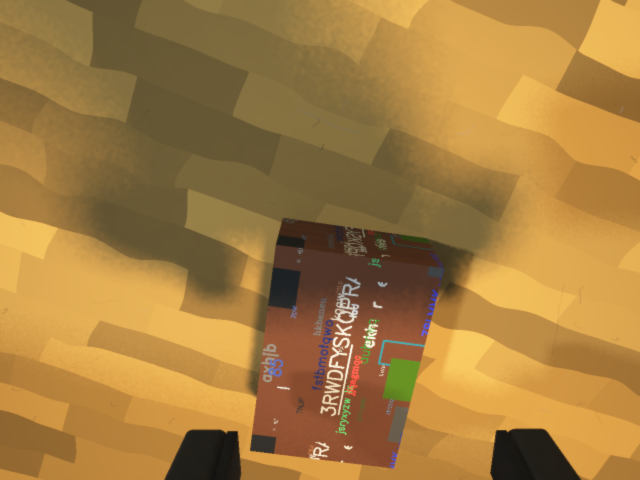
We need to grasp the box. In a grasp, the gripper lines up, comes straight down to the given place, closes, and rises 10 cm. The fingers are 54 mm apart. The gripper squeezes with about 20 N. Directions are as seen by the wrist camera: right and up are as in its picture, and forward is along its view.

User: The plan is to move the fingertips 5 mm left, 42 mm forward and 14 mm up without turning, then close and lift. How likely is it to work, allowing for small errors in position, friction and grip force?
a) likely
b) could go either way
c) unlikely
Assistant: a

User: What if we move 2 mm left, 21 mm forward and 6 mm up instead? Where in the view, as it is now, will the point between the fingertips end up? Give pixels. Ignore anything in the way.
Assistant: (351, 394)

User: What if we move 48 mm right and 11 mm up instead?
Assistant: (592, 401)

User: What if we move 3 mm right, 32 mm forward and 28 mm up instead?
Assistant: (365, 301)

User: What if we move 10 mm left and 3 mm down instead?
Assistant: (318, 467)
